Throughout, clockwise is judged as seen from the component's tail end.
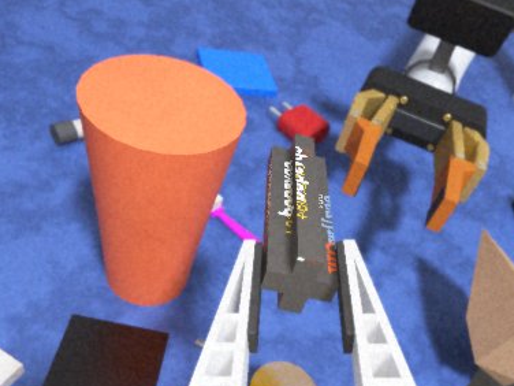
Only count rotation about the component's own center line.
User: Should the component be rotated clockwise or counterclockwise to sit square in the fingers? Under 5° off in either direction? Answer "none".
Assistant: Counterclockwise
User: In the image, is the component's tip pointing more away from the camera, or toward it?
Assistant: Away
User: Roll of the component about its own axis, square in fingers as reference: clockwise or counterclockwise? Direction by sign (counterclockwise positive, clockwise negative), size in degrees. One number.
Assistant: -16
